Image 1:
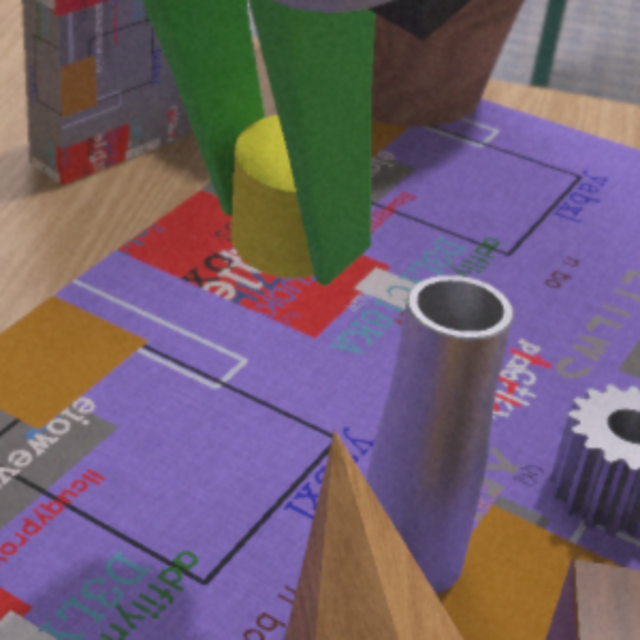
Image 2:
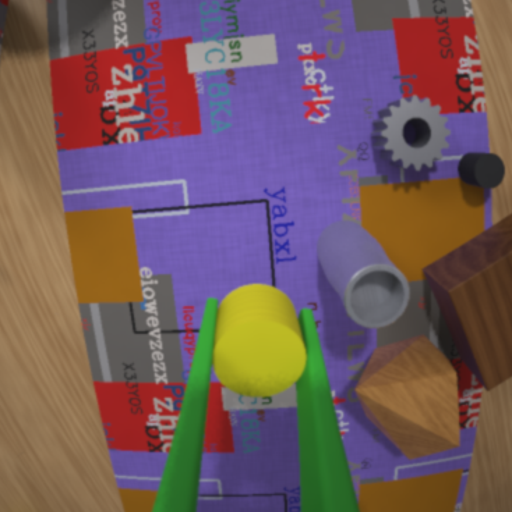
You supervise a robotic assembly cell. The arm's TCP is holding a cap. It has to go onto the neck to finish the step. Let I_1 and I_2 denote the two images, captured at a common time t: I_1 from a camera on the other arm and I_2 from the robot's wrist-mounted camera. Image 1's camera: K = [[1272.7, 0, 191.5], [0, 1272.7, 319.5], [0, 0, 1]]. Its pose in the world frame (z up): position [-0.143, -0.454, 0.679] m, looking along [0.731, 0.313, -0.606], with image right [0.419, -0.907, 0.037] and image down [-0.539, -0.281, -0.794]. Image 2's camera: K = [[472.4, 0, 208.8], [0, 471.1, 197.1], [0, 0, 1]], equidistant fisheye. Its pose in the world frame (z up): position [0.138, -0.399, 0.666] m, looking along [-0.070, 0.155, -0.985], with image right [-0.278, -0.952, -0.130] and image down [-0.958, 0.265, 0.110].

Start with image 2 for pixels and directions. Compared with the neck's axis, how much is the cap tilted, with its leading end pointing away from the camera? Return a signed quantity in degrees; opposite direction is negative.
-8
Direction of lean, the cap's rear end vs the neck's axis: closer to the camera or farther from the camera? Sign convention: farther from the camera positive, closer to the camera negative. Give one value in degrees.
8
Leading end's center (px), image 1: (290, 238)
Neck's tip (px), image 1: (460, 305)
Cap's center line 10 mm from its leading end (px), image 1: (293, 204)
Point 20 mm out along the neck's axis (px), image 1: (476, 226)
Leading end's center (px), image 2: (256, 320)
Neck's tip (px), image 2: (377, 297)
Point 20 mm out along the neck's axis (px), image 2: (391, 318)
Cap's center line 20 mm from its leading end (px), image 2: (258, 352)
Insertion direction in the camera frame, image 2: [0.13, -0.11, 0.99]
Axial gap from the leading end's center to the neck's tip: 2 mm
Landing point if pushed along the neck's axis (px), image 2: (256, 317)
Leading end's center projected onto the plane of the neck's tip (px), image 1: (289, 245)
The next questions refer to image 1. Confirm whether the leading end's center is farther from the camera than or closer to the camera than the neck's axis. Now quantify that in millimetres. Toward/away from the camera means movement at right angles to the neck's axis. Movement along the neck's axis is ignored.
Farther, 13 mm
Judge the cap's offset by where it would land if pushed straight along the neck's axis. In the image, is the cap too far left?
Yes
